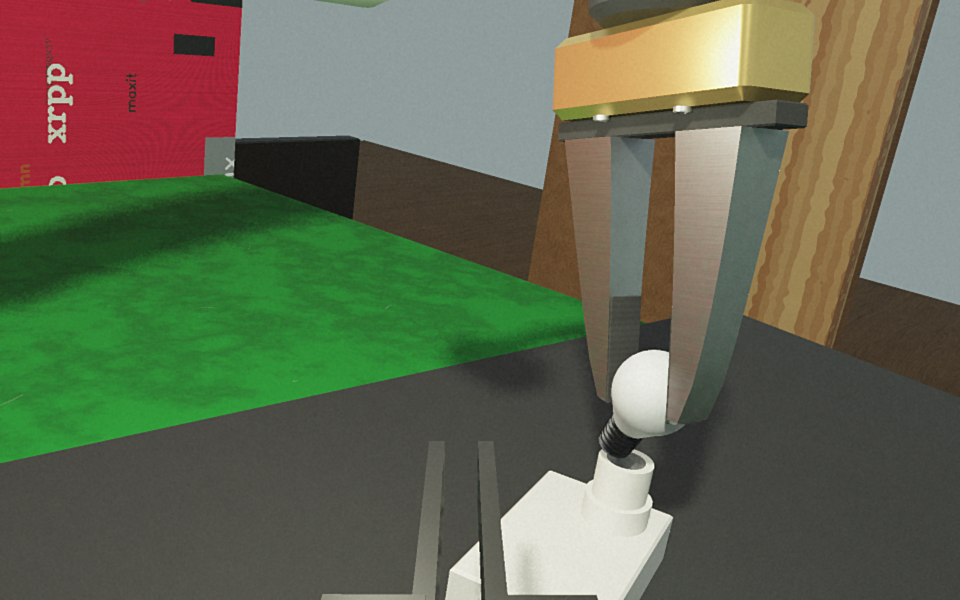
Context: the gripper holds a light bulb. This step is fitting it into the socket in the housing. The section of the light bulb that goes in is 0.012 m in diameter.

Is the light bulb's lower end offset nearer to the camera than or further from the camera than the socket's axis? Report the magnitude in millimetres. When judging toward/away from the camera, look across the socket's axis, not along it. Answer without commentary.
3 mm nearer
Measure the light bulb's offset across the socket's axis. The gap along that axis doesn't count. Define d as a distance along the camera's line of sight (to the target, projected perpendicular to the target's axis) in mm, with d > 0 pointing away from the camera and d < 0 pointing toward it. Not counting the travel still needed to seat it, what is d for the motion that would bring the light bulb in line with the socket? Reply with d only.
3
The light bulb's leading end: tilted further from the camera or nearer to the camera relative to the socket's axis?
Further
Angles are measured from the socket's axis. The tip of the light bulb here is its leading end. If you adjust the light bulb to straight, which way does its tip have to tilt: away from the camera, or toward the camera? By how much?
Toward the camera, 22 degrees
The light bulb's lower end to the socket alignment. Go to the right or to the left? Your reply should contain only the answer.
Right
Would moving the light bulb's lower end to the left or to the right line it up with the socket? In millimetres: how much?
5 mm right
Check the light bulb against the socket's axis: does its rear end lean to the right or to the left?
Right
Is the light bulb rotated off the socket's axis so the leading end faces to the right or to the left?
Left
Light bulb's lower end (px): (613, 443)
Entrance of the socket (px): (626, 459)
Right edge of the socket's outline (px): (646, 464)
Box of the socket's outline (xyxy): [606, 450, 646, 470]
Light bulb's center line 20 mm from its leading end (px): (643, 406)
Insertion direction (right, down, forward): [-0.14, 0.94, 0.31]
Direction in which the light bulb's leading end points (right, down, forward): [-0.34, 0.66, 0.67]
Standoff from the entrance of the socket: 6 mm
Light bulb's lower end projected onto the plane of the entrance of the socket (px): (610, 460)
